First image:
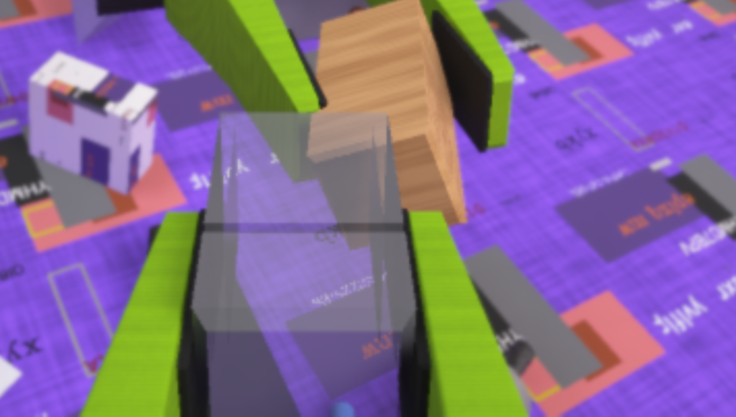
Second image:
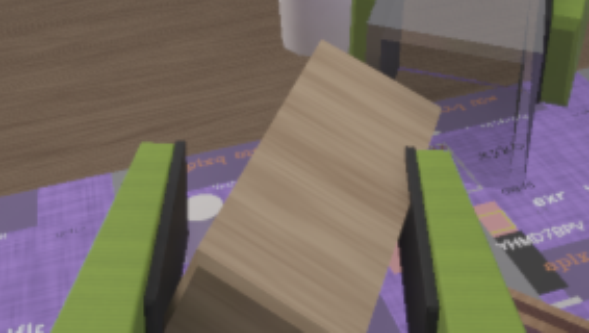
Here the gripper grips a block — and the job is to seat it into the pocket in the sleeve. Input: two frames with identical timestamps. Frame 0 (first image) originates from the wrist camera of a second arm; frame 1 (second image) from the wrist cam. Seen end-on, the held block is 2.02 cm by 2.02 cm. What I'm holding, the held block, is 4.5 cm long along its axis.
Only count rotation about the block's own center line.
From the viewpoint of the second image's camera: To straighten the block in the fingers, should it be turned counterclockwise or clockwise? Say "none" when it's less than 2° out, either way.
Counterclockwise
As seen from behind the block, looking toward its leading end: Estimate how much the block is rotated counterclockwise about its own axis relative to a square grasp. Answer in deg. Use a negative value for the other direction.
-21
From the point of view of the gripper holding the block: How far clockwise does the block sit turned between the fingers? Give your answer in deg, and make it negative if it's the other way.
21
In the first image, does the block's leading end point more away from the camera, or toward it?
Toward
